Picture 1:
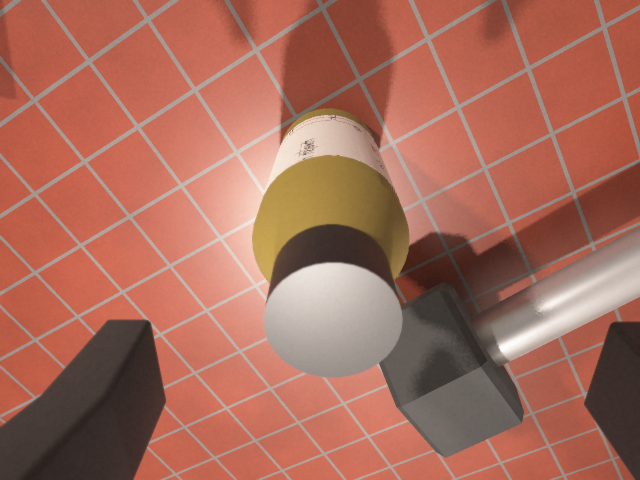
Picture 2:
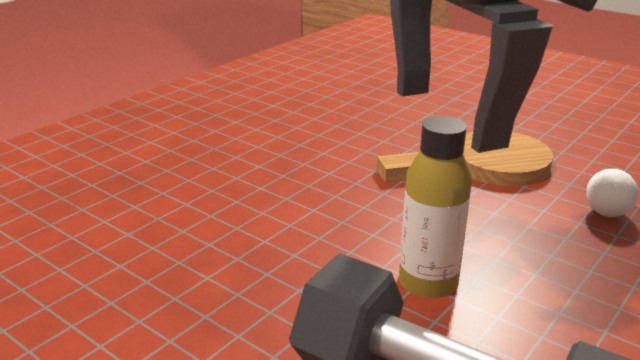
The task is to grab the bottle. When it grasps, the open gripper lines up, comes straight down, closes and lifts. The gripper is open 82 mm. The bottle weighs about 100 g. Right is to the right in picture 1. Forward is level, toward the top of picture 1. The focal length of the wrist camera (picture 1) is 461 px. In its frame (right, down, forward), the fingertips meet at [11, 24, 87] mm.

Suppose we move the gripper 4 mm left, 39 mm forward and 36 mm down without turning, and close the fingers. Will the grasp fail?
Yes.

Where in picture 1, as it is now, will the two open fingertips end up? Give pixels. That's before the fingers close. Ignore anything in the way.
[166, 118] and [538, 118]

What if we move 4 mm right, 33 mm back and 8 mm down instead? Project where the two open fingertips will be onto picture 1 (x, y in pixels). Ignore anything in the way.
[209, 453] and [559, 455]

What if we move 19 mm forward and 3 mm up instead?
[134, 287] and [637, 289]

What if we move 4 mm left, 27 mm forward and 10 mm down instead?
[133, 210] and [583, 211]

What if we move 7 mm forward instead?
[152, 332] and [606, 334]

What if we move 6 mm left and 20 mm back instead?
[142, 438] and [540, 440]

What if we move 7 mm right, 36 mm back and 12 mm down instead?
[227, 446] and [561, 448]
